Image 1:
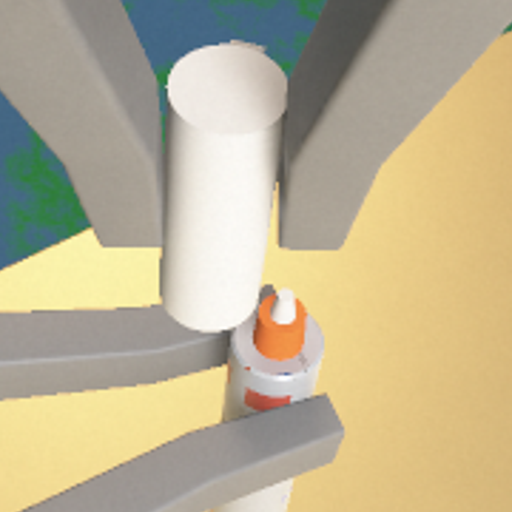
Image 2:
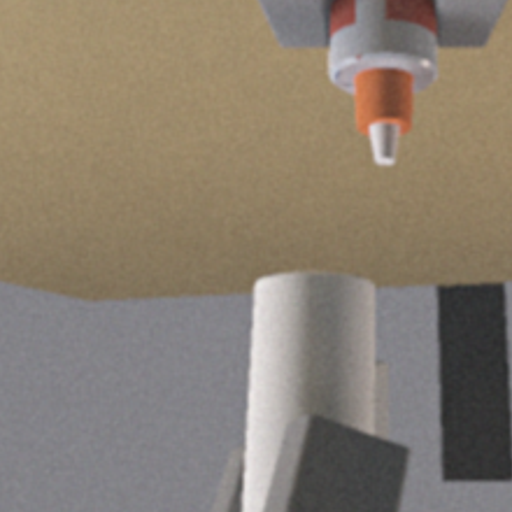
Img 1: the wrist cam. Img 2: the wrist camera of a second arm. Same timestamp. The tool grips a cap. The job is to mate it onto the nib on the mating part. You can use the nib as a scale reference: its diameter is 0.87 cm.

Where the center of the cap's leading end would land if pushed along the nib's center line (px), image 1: (201, 369)
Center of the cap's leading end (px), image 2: (315, 284)

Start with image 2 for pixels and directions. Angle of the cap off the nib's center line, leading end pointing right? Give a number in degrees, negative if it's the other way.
+1
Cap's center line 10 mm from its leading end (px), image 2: (312, 372)

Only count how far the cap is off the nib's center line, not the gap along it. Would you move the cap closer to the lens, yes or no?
No

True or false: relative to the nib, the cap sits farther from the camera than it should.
False
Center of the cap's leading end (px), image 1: (208, 290)
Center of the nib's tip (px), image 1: (285, 295)
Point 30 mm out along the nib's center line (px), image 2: (388, 382)
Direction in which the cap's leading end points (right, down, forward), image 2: [0.01, -0.92, 0.40]
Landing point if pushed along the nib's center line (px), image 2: (317, 117)
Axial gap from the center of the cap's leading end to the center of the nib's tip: 20.9 mm
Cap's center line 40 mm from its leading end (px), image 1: (228, 93)
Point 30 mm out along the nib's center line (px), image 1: (307, 172)

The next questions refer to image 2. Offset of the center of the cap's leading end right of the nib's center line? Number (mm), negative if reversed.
-8.9
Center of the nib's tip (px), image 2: (385, 161)

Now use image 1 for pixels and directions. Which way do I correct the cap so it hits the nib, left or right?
right

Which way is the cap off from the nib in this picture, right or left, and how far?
Left, 11.5 mm
